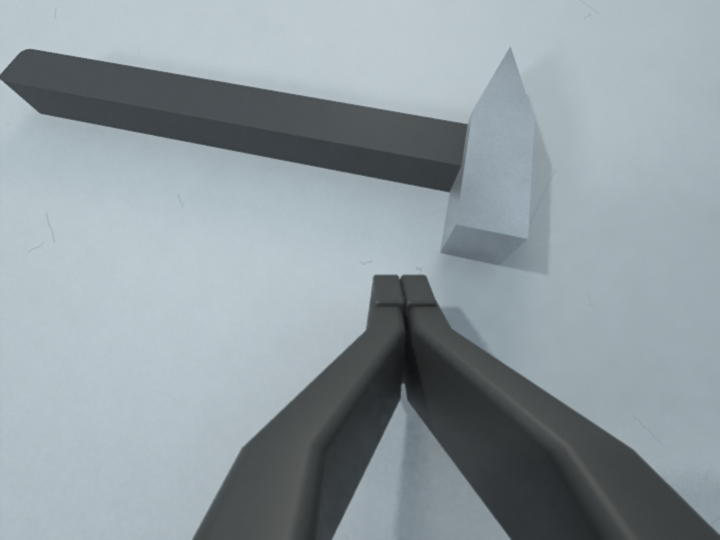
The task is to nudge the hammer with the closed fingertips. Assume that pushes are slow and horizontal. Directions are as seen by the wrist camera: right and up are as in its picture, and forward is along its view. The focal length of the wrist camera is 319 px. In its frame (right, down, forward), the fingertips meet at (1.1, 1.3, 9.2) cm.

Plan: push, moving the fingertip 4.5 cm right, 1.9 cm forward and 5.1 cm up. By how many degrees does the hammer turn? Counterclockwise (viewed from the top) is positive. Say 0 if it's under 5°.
44
